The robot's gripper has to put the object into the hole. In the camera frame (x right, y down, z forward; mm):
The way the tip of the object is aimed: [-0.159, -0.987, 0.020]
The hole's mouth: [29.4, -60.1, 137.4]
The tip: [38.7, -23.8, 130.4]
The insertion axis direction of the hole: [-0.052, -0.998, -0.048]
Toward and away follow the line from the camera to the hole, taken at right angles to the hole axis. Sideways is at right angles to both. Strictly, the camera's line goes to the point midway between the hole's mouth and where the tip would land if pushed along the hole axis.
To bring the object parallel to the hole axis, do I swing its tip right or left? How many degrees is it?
Right, 7 degrees

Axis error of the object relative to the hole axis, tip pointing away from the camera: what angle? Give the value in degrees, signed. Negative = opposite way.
2

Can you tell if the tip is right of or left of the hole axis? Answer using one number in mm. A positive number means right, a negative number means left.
9.4

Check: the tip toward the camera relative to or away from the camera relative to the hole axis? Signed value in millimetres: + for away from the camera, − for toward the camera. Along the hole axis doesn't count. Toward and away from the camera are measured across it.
-6.5
